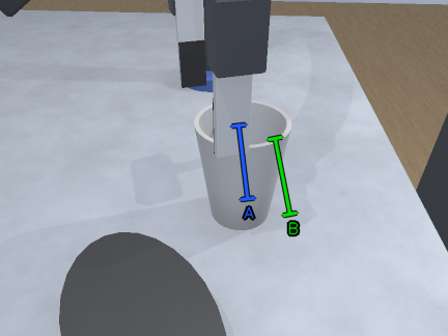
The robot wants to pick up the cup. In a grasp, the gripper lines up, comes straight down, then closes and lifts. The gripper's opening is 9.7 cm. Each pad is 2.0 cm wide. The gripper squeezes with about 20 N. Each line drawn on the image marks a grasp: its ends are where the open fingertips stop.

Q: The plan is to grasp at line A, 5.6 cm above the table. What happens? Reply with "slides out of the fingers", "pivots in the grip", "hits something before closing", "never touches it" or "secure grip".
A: secure grip
